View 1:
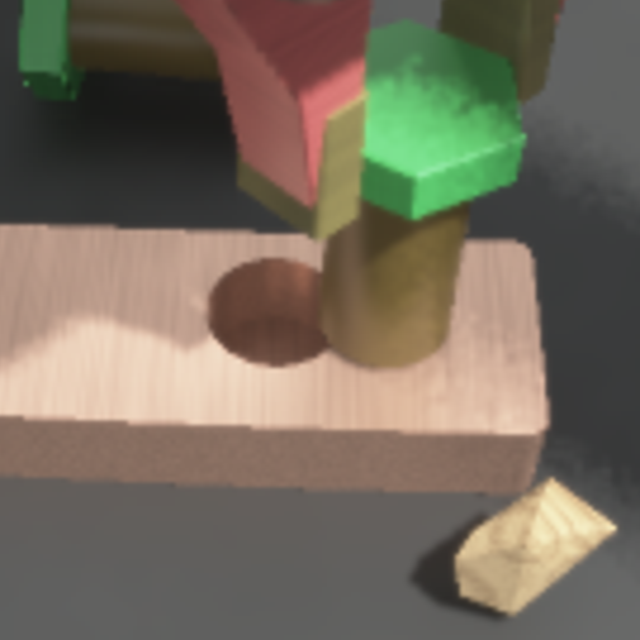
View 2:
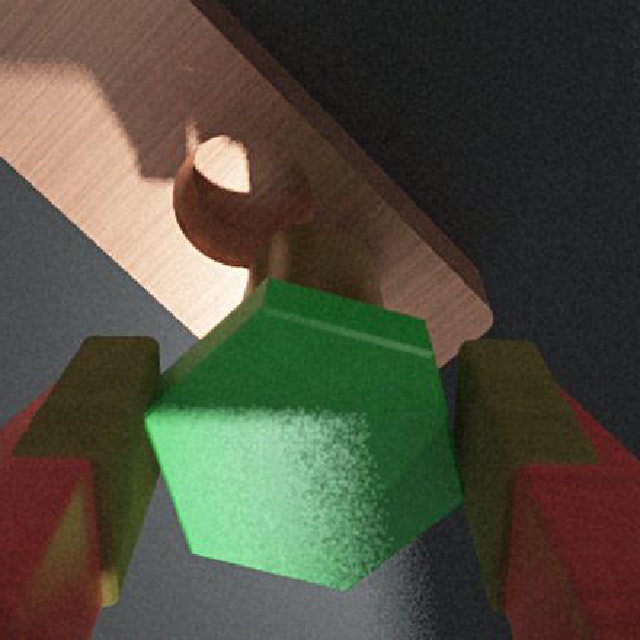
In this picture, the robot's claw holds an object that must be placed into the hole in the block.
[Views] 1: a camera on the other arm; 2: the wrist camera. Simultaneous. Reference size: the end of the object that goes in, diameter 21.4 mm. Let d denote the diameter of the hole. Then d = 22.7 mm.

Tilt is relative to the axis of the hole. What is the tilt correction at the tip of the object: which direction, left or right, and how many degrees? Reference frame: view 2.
Right, 2°
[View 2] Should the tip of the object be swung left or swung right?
It should be swung right.
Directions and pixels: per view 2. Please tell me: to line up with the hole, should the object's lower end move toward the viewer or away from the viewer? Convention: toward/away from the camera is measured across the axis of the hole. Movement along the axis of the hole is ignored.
toward
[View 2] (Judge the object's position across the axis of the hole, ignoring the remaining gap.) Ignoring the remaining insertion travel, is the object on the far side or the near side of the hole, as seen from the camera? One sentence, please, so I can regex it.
It is on the far side.
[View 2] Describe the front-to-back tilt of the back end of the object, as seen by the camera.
Leaning toward the camera
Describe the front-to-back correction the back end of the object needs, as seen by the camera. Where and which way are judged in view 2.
Leaning away from the camera
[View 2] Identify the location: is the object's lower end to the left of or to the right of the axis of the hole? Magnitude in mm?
14.8 mm right
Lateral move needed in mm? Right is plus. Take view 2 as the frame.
-14.8 mm
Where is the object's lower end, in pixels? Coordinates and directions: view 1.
(384, 317)
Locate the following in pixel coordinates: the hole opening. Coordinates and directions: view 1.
(275, 311)
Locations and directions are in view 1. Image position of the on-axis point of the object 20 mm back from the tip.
(395, 227)
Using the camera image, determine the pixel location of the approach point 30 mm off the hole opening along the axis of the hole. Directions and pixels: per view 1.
(280, 181)
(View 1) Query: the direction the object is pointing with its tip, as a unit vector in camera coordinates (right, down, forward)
[-0.03, 0.72, 0.69]
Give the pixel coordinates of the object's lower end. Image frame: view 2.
(313, 285)
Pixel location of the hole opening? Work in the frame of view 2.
(242, 203)
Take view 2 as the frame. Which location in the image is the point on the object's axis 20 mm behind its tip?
(311, 342)
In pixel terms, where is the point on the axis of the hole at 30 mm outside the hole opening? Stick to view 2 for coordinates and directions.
(203, 283)
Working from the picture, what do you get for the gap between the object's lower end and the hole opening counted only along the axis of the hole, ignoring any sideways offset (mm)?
0.9
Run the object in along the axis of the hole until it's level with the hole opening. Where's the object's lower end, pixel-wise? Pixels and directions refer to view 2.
(313, 283)
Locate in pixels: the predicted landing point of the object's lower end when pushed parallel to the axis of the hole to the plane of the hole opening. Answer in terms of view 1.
(384, 320)
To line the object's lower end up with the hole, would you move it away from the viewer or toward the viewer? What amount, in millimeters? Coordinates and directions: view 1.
0.2 mm away
